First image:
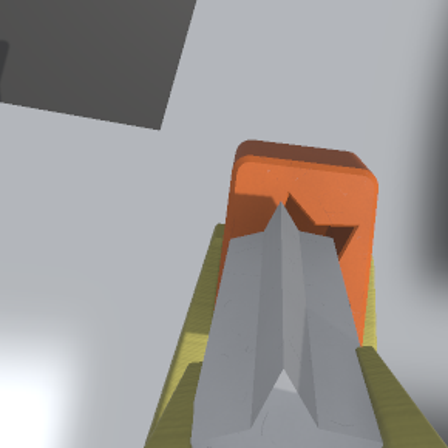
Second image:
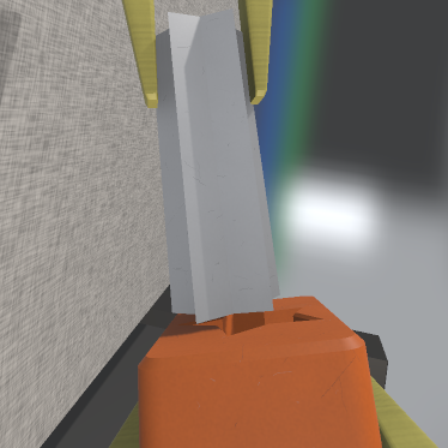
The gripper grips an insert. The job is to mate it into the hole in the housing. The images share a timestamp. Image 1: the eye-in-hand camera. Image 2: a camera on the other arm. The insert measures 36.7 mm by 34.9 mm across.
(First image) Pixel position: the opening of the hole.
[300, 259]

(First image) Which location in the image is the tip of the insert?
[281, 255]

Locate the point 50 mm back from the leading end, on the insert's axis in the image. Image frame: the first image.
[282, 333]

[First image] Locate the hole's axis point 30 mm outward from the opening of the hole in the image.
[308, 296]

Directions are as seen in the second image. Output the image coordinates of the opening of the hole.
[253, 316]

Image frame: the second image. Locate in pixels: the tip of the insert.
[229, 307]

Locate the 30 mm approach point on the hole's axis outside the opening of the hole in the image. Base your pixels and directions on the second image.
[243, 218]

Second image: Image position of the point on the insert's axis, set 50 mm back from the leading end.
[212, 153]

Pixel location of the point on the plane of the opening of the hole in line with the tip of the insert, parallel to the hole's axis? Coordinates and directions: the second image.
[230, 318]

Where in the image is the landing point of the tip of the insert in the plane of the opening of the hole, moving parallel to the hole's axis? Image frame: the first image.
[281, 252]

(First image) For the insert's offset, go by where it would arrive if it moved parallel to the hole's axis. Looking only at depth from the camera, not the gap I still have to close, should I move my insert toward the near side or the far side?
Toward the far side.

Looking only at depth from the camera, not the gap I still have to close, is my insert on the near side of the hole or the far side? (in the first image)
It's on the near side.

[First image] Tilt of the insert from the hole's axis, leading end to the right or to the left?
Right

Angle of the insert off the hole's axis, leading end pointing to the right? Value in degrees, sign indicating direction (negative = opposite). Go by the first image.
2.3

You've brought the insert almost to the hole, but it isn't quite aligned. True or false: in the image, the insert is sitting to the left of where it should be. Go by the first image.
True

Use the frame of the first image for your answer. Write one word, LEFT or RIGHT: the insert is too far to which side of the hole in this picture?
LEFT

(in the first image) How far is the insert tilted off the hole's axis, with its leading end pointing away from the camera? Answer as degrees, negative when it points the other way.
-1.6

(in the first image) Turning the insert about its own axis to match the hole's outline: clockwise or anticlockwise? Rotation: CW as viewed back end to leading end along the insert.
Anticlockwise

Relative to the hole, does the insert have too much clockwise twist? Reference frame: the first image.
Yes.

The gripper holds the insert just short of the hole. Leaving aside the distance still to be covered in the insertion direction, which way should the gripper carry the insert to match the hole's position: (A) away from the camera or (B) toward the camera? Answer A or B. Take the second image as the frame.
B
